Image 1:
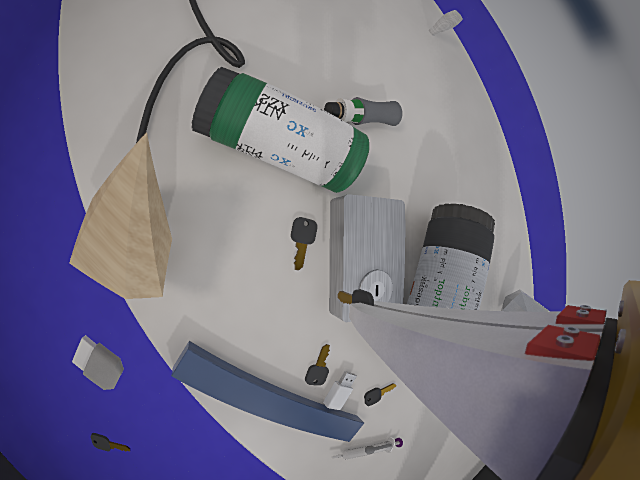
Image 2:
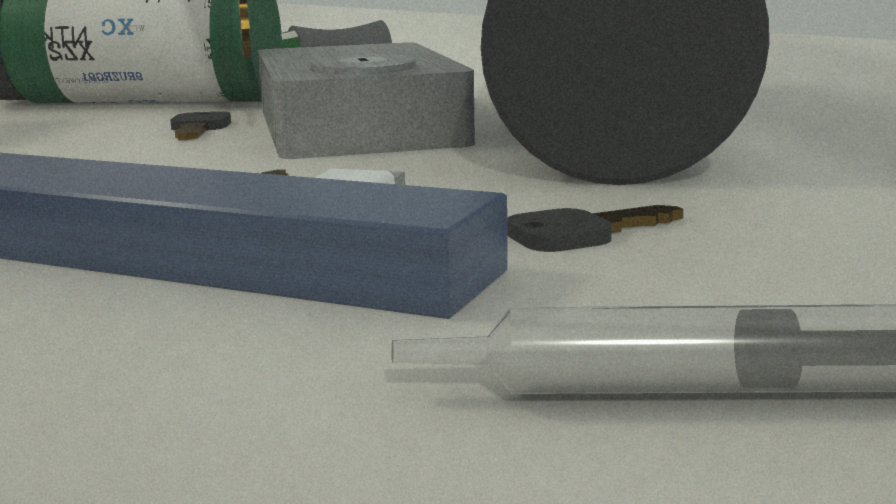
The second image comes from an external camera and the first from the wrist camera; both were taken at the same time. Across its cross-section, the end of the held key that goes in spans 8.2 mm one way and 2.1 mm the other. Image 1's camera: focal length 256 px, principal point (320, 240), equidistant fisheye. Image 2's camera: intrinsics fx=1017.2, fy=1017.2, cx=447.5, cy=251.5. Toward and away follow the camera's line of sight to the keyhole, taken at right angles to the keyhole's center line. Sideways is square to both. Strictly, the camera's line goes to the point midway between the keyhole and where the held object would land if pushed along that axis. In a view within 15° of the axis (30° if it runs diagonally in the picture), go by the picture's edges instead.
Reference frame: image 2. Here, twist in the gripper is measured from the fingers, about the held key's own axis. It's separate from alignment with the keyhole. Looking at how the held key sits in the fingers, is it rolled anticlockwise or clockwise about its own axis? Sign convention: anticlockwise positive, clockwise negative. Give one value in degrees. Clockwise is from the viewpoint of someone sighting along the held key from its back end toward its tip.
3
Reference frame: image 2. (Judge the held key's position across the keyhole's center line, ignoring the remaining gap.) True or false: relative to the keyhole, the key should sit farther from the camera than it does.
True
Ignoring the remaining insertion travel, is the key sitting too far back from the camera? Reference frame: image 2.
No.
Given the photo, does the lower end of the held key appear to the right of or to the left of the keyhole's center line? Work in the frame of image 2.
left
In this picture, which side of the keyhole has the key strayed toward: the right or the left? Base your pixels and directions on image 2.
It has strayed toward the left.
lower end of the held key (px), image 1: (338, 295)
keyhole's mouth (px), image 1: (377, 290)
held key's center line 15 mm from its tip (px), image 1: (350, 301)
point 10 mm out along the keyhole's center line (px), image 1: (385, 293)
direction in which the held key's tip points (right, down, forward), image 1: [-0.41, -0.02, 0.91]
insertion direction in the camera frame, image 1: [-0.41, -0.02, 0.91]
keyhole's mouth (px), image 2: (362, 59)
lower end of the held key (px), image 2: (247, 56)
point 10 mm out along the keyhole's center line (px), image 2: (361, 25)
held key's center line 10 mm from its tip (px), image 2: (244, 20)
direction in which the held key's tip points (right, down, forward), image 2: [0.02, 0.96, 0.30]
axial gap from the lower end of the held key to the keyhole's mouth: 2.6 mm
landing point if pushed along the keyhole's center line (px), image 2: (247, 65)
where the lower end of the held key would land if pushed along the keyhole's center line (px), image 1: (337, 295)
